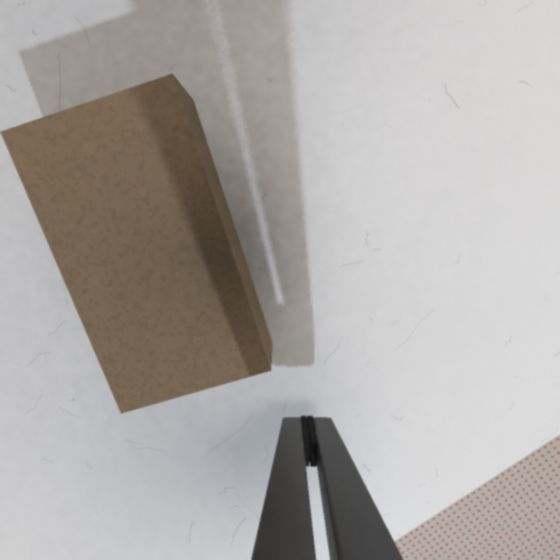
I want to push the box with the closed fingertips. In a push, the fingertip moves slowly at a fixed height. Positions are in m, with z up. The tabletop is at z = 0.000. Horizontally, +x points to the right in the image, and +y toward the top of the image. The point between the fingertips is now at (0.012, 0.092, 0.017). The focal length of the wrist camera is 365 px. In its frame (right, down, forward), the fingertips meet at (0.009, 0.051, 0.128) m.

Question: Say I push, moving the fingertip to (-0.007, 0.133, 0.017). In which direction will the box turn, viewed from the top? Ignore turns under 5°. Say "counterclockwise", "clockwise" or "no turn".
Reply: counterclockwise
